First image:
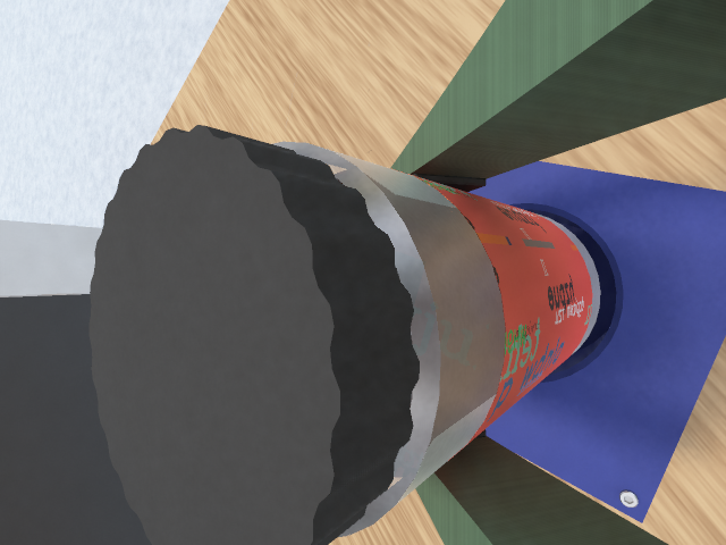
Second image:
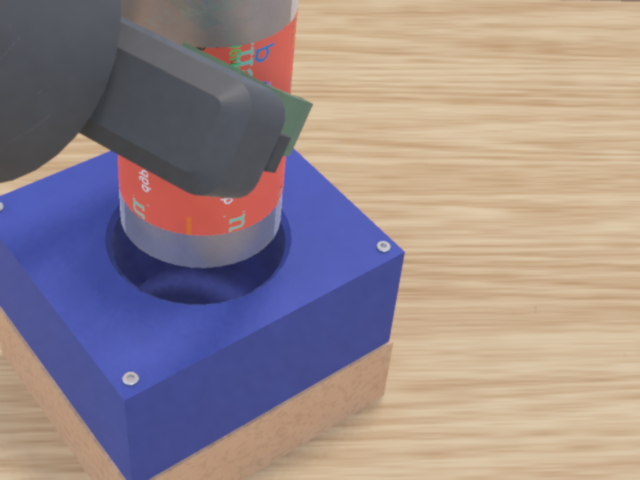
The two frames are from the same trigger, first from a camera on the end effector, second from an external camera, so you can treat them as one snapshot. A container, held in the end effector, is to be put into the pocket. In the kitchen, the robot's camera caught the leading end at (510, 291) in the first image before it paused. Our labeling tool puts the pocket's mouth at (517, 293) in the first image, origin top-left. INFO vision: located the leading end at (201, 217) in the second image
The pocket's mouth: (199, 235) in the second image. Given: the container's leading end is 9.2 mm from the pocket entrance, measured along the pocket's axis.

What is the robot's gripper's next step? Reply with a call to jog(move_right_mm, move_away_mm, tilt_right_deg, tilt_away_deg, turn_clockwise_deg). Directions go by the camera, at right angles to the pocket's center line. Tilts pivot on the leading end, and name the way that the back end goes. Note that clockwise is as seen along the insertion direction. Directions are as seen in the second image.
jog(-0.7, 0.6, -1, -4, 0)
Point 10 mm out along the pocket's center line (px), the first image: (510, 294)
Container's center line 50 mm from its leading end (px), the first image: (443, 303)
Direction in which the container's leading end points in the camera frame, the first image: [0.62, -0.03, 0.79]
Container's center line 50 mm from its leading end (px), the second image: (203, 96)
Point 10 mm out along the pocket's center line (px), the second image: (198, 214)
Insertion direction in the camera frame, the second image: [-0.07, 0.70, 0.71]
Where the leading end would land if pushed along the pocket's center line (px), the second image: (201, 236)
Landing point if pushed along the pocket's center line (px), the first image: (517, 290)
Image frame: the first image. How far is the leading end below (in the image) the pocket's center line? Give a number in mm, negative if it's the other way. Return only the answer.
-1
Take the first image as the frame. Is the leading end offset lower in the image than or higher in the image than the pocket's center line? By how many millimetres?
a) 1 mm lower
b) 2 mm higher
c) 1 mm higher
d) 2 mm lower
c
